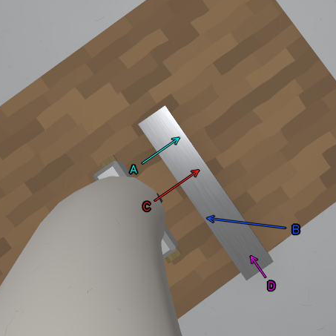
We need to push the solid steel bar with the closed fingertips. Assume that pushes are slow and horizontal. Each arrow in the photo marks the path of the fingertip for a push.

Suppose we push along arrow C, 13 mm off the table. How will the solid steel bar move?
It slides, and turns clockwise by about 15° (seen from above).
